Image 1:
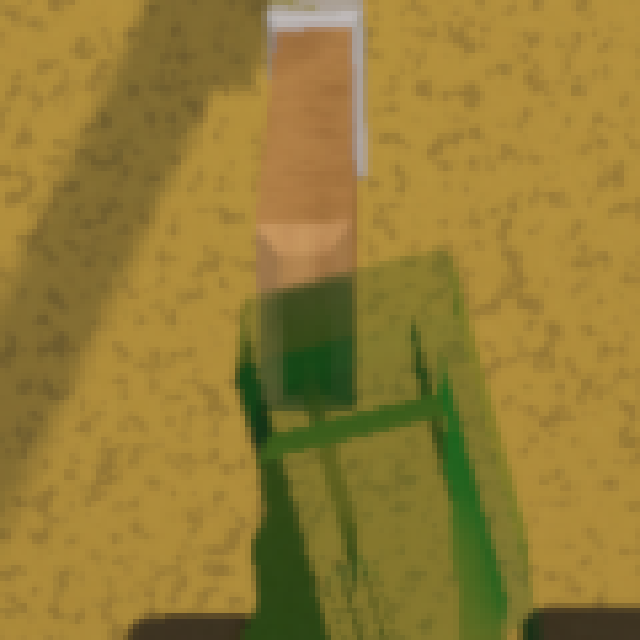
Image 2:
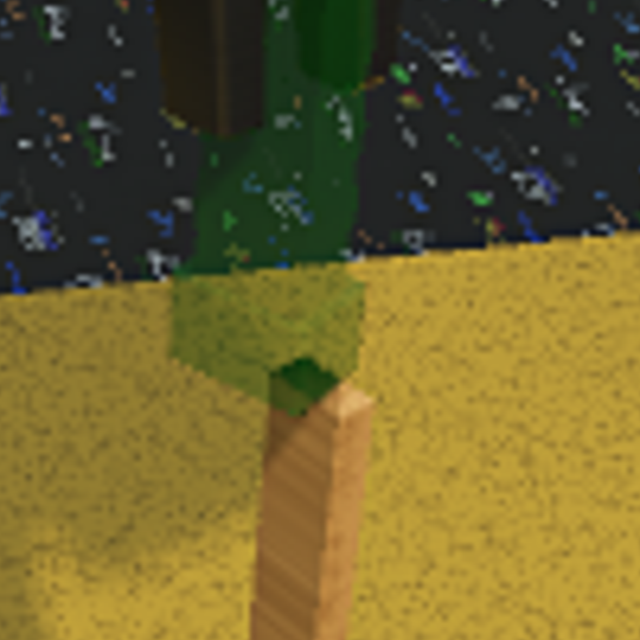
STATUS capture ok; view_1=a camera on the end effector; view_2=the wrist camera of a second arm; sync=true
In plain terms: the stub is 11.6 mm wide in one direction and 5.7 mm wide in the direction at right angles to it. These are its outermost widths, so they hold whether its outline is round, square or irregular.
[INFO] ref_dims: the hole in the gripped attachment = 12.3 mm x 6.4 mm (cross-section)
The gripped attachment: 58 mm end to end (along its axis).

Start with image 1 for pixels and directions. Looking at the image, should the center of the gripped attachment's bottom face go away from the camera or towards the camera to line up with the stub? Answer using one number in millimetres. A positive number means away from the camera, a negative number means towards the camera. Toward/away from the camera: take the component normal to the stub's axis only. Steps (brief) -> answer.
Image 1: leading end at (383,417), stub at (305,325)
Image 2: leading end at (262,362), stub at (323,376)
Let g be the gap along the axis, d the offset away from image 1's camera, and s the offset to the right in image 1
s ≈ 4.7 mm
In image 1 it looks 5.2 mm out along the axis: 0.33 g + 0.94 d - 0.04 s = 5.2
In image 2 it looks 0.9 mm out along the axis: 0.81 g + 0.42 d - 0.41 s = 0.9
Solving: g = 0.6 mm, d = 5.5 mm
=> -5.5
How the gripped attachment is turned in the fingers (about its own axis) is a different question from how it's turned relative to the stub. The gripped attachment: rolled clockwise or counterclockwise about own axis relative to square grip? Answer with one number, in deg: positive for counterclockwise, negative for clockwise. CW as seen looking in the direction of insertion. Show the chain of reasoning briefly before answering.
Across its leading end, its midline runs from (278,443) to (489,391)
Square in the fingers, that would run from (275,420) to (492,415)
So it's rolled about 13° counterclockwise
=> +13
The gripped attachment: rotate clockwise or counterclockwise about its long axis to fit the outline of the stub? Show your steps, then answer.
Across its leading end, its midline runs from (278,443) to (489,391)
Matched to the stub, that would run from (275,420) to (492,415)
So it's rolled about 13° counterclockwise
=> clockwise
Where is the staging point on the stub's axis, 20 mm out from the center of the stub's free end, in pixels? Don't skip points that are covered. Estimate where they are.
(299,454)
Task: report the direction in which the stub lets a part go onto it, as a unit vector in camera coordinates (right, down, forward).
[0.01, -0.15, 0.99]
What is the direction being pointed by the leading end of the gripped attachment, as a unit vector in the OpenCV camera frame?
[0.01, -0.15, 0.99]
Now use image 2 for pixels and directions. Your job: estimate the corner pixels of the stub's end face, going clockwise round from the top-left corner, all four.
(288,362), (306,354), (358,389), (340,398)
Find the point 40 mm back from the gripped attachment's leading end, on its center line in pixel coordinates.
(287,57)
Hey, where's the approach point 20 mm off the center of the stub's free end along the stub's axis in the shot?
(337,230)
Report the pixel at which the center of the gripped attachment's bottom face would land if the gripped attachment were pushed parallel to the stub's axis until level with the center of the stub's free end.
(262,366)
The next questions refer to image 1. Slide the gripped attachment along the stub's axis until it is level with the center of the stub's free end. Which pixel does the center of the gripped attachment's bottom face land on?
(383,414)
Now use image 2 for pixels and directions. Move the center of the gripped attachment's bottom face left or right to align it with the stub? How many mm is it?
right, 7.1 mm
